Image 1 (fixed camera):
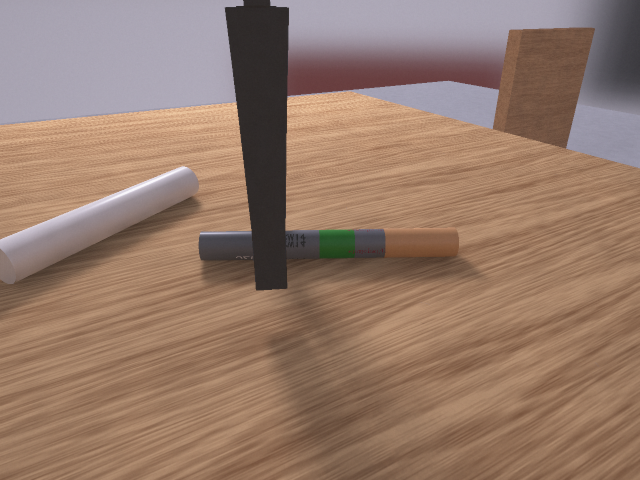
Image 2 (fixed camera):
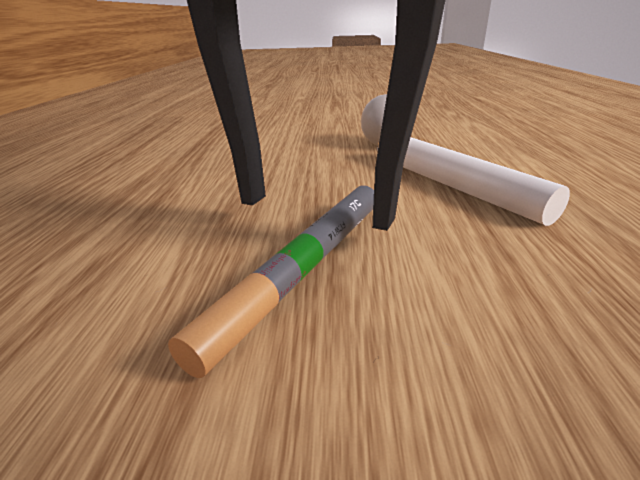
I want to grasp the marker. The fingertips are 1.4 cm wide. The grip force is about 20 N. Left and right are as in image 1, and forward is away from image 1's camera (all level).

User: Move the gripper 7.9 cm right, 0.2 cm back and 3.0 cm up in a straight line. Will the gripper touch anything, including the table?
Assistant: No.
